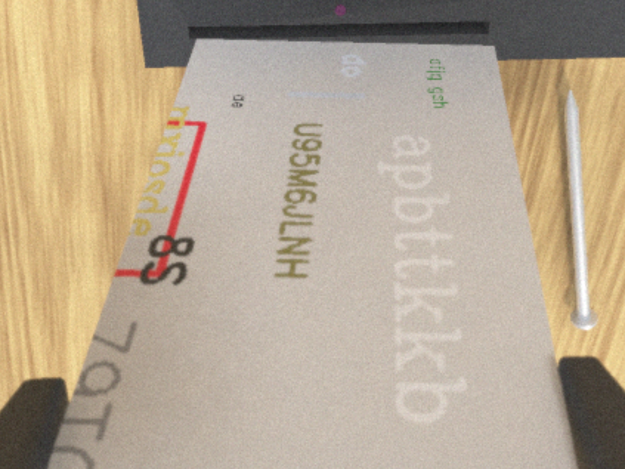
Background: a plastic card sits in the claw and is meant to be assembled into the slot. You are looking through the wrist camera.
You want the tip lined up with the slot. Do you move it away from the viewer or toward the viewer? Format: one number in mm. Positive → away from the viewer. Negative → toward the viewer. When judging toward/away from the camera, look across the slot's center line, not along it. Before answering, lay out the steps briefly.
Tip at x=345, y=43, slot at x=340, y=30
Gap along the axis ≈ 3.6 mm
Pushed straight in, it lands at x=344, y=35
Its miss has a component of 5.8 px away from the viewer
Scale that way ≈ 4.95 px/mm
Offset = 5.8 / 4.95 = 1.2 mm
Final answer: -1.2
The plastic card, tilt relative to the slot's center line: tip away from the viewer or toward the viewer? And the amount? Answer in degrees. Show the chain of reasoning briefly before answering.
Tip at x=345, y=43
50 mm back along its center line: x=331, y=235
If it were straight, that would be at x=362, y=204
The difference has a component of 29.8 px away from the viewer
At about 6.09 px/mm, that's 29.8 / 6.09 = 4.9 mm
Its tail end leans asin(4.9 / 50) = 6° that way, so its tip points toward the viewer
Final answer: 6° toward
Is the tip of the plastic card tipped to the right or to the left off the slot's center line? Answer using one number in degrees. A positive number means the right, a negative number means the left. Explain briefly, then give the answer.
Tip at x=345, y=43
50 mm back along its center line: x=331, y=235
If it were straight, that would be at x=362, y=204
The difference has a component of 34.9 px to the left
At about 7.51 px/mm, that's 34.9 / 7.51 = 4.6 mm
Its tail end leans asin(4.6 / 50) = 5° that way, so its tip points to the right
Final answer: 5
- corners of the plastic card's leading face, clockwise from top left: x=204, y=38, x=486, y=45, x=486, y=49, x=205, y=42
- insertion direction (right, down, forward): [-0.07, -0.49, 0.87]
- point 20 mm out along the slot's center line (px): x=345, y=79
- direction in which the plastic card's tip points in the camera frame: [0.02, -0.58, 0.81]
